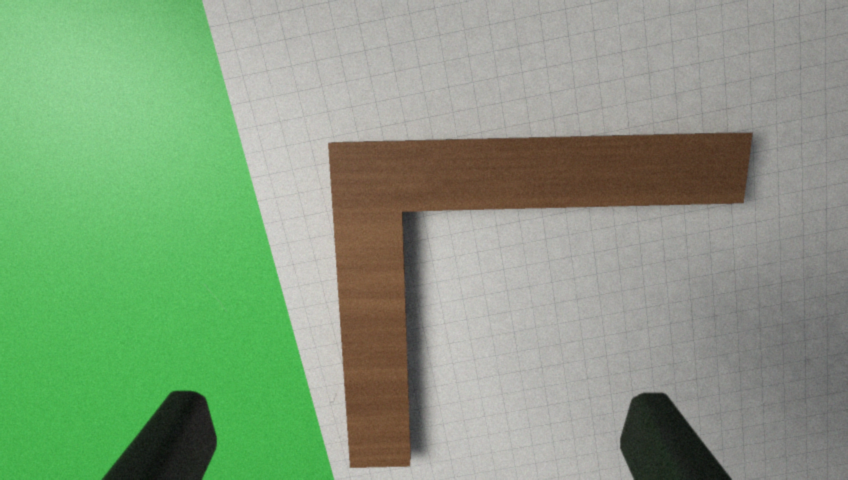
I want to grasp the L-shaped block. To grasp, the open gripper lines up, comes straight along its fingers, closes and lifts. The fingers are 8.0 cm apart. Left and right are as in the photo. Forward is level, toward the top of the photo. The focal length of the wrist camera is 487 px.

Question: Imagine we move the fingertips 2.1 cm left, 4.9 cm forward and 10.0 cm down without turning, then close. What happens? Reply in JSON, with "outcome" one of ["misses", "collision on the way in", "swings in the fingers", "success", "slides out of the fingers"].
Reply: {"outcome": "misses"}

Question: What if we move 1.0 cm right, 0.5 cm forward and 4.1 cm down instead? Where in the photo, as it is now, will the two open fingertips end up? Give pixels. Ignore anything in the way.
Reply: (309, 314) and (601, 315)

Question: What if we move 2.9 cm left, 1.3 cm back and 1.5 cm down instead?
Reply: (120, 429) and (468, 430)
